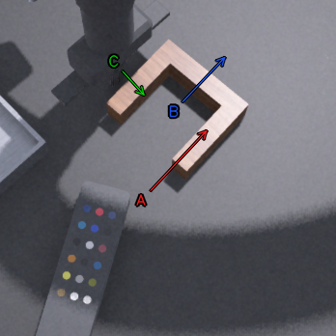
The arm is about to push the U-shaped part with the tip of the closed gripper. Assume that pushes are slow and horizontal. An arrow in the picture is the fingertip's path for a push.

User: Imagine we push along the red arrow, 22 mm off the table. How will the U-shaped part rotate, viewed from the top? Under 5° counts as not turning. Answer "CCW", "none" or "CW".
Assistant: CCW
